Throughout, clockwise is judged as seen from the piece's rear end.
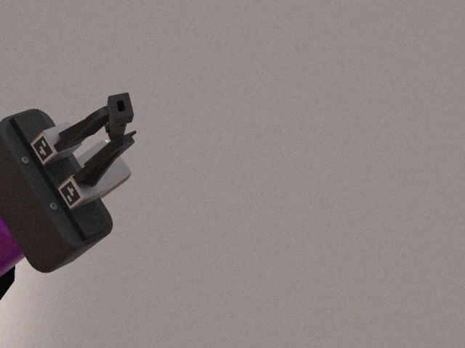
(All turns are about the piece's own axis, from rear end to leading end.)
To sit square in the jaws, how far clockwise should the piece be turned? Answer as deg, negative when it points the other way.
18
